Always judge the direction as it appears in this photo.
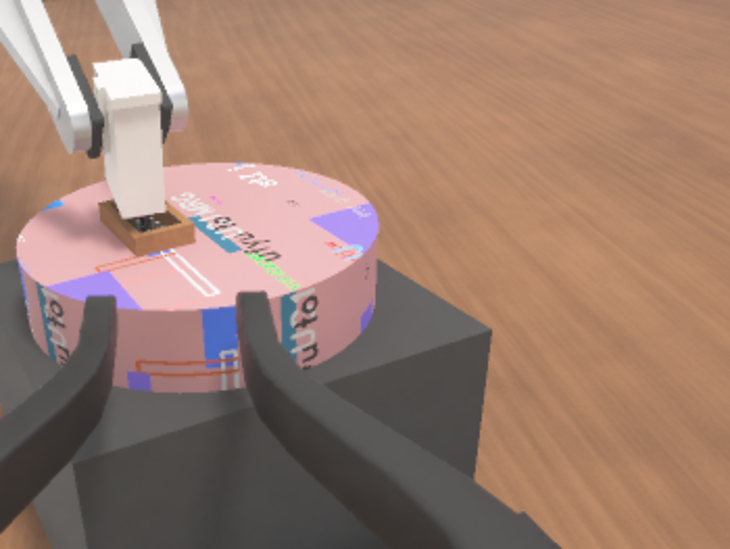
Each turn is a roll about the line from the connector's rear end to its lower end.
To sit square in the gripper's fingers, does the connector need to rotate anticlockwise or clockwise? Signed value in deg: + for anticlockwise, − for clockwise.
+10
